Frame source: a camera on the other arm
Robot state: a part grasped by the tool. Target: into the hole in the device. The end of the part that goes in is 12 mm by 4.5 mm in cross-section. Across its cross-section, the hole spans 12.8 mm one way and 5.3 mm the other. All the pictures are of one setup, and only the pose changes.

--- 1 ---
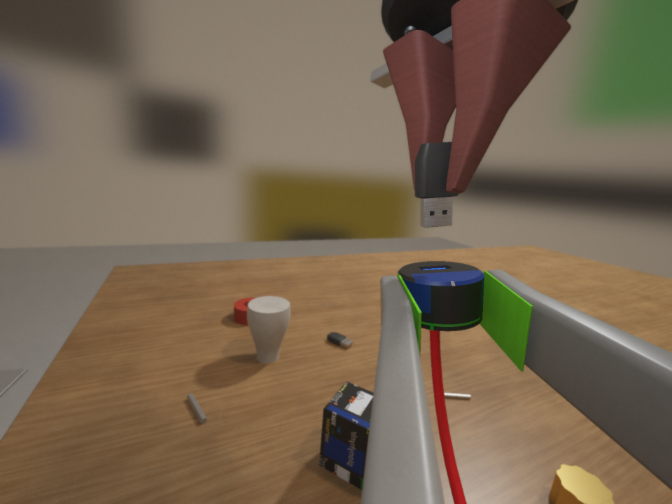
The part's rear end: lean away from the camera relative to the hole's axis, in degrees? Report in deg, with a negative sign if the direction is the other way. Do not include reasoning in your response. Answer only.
-2.3
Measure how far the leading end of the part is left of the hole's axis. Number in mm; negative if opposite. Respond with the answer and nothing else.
-0.3
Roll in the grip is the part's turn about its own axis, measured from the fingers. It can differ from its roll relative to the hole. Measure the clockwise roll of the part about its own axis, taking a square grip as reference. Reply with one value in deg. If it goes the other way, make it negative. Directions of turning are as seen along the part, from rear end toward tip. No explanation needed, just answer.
25.5
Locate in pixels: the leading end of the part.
(435, 225)
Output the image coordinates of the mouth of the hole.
(434, 267)

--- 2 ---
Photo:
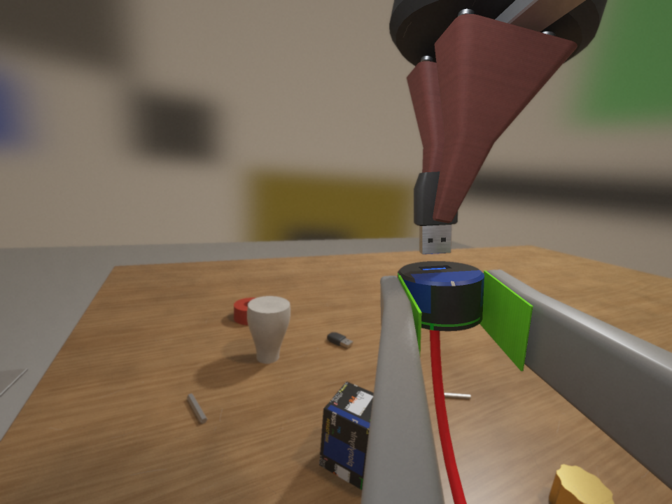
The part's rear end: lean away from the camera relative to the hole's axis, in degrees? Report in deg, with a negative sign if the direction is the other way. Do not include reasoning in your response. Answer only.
0.0
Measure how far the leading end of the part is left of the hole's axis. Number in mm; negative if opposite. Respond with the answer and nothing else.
0.0
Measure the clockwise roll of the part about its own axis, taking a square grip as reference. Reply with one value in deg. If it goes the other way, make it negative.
3.5
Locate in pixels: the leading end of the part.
(434, 252)
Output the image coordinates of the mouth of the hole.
(434, 267)

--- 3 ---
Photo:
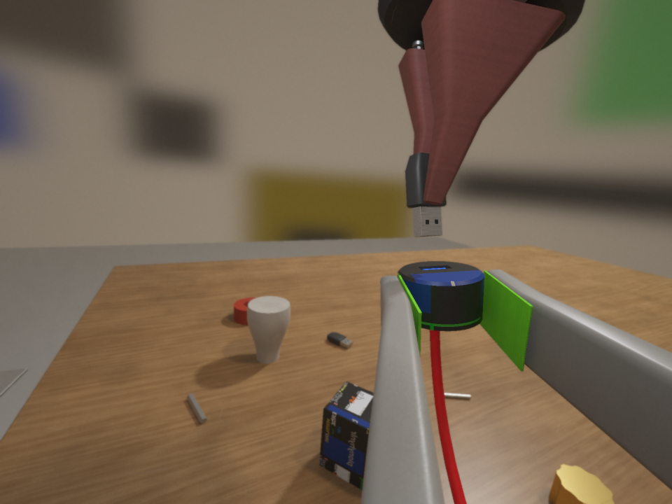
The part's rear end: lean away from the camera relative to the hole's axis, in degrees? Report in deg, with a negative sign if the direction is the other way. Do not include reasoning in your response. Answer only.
10.2
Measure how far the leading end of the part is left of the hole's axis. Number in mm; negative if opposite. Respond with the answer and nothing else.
2.7
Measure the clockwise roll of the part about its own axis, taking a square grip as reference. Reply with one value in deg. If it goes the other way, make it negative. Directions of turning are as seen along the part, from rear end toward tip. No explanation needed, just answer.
-30.9
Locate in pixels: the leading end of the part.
(428, 236)
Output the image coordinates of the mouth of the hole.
(434, 267)

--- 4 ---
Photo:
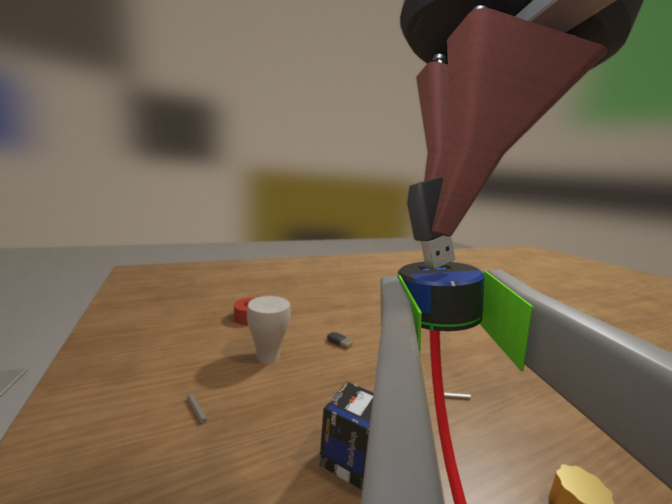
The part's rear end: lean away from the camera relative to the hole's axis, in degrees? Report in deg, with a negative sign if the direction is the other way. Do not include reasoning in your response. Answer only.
-4.3
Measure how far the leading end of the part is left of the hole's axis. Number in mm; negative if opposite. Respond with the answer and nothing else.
-2.2
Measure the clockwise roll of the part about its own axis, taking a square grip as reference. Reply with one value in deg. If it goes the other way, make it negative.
-28.7
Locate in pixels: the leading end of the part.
(440, 264)
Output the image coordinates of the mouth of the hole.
(434, 267)
